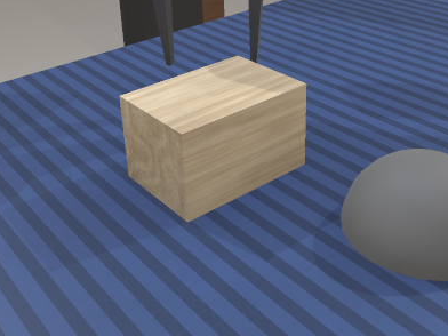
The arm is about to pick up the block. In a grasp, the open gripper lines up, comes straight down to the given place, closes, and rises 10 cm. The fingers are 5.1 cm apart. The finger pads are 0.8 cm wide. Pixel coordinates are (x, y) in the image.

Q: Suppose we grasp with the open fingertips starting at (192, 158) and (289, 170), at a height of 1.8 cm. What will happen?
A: A finger hits the block on the way in.
